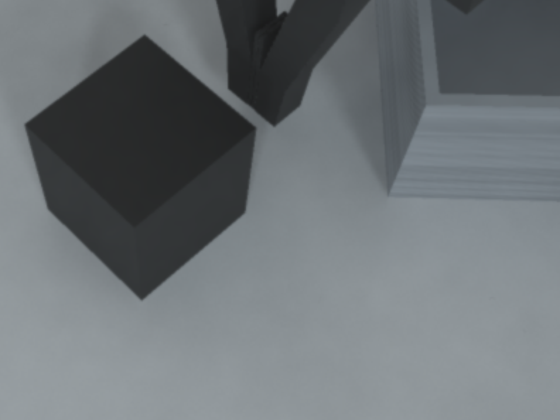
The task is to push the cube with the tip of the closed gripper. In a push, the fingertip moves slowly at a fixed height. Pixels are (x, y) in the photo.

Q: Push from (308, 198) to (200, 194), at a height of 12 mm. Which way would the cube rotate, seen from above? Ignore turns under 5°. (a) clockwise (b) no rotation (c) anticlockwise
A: b
